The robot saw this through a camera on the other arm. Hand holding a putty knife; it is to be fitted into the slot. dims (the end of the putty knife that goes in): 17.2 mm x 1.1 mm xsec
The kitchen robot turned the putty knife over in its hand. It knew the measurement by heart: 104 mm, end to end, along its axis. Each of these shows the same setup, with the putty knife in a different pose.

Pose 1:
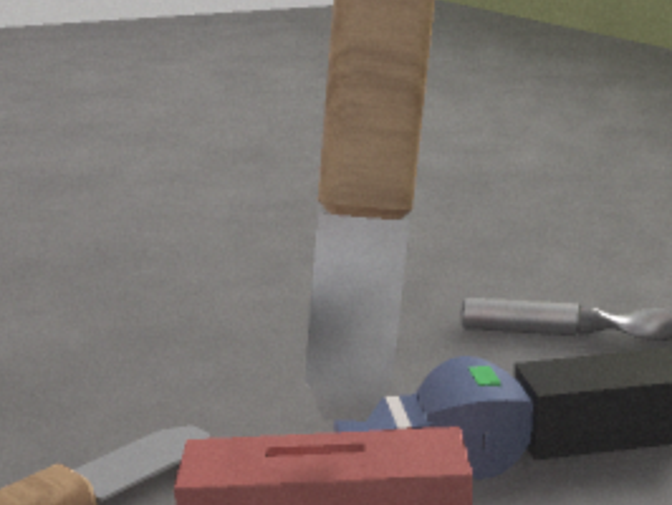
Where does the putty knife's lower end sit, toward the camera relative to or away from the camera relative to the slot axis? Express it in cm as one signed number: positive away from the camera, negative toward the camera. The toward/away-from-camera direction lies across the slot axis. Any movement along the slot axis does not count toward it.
-0.04
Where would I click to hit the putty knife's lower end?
(344, 420)
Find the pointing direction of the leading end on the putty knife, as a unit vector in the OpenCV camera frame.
[-0.09, 0.95, 0.29]

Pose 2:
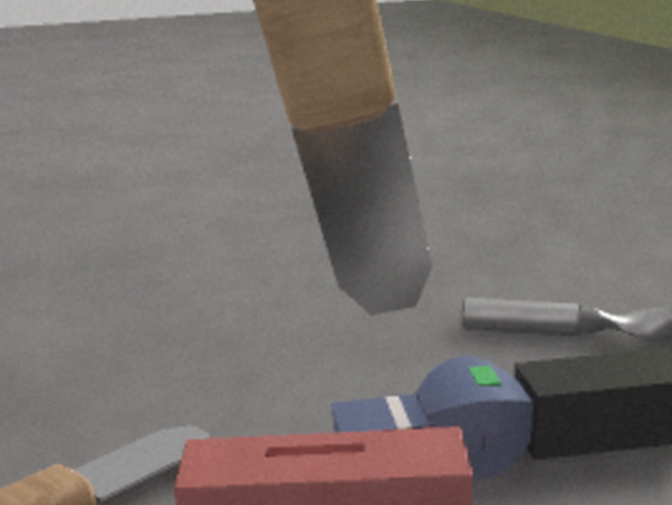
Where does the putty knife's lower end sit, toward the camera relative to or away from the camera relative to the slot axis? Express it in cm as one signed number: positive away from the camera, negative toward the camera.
0.06
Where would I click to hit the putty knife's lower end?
(393, 310)
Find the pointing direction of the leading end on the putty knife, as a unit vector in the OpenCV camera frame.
[0.22, 0.69, 0.69]

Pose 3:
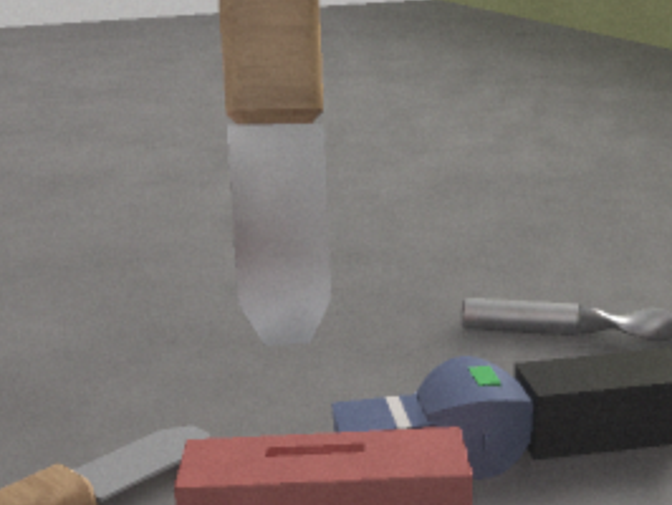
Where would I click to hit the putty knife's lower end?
(287, 344)
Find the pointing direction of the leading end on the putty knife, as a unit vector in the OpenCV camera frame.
[0.04, 0.97, 0.24]

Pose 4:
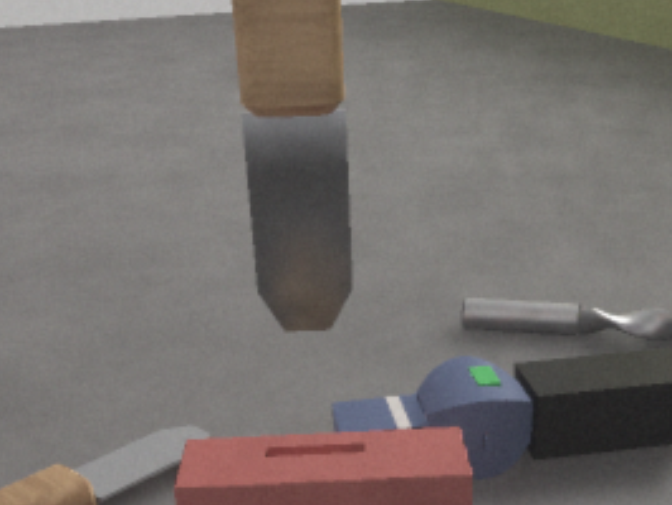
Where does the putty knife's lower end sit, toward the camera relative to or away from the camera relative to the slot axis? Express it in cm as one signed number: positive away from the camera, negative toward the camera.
0.00
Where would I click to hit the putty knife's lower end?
(307, 330)
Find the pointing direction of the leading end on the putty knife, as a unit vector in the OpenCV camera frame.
[0.03, 0.87, 0.50]

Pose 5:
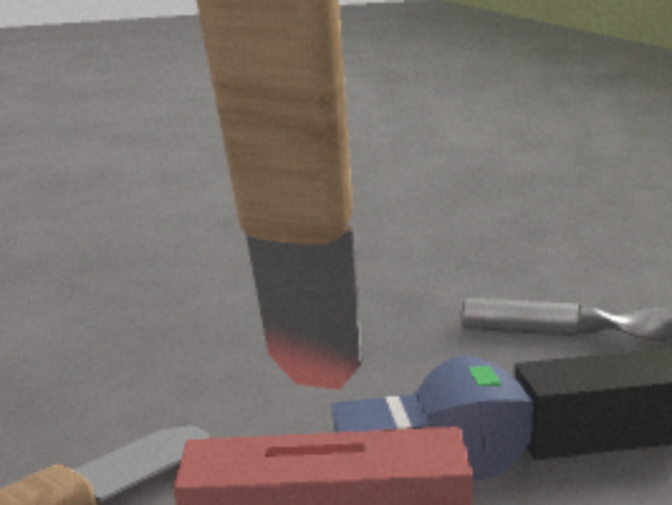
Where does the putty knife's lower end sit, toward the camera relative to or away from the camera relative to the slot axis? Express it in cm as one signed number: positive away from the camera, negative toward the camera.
-0.33
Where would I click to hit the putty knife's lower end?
(318, 386)
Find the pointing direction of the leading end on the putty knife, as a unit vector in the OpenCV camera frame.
[0.05, 0.60, 0.80]

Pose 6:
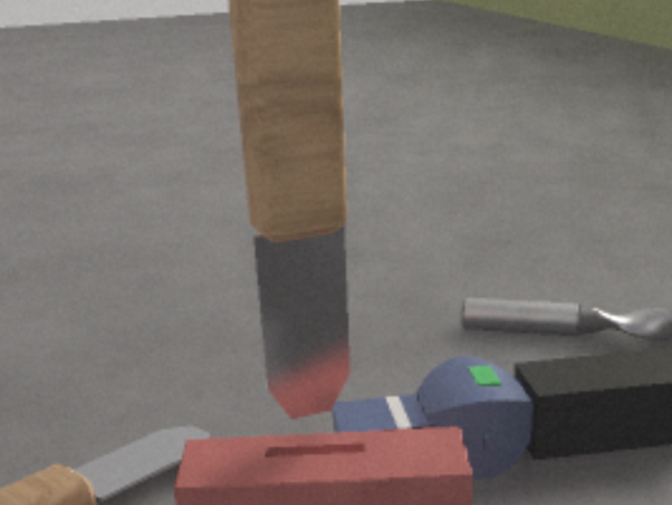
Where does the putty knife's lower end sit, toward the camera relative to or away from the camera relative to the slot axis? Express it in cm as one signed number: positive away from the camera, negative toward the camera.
0.74
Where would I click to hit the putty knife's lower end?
(311, 414)
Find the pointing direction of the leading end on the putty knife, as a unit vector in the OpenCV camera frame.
[0.03, 0.84, 0.54]

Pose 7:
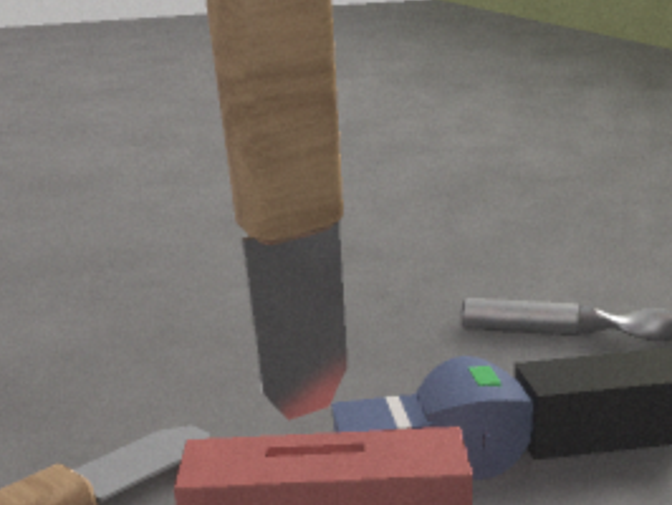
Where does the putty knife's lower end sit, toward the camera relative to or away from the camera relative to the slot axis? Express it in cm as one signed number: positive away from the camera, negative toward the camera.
-0.26
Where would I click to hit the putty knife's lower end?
(308, 412)
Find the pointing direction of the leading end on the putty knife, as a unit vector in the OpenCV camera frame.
[0.04, 0.77, 0.64]

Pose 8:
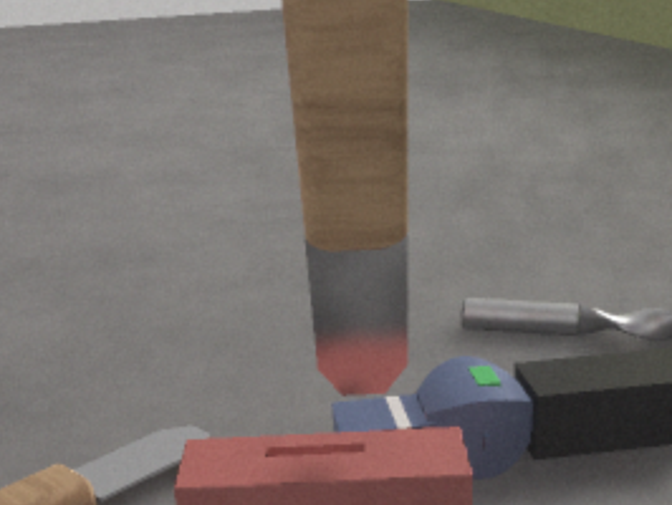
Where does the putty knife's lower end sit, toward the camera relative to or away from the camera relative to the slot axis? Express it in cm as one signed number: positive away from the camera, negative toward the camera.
0.42
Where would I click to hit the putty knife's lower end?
(364, 393)
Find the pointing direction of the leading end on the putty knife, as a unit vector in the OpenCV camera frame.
[0.04, 0.64, 0.77]
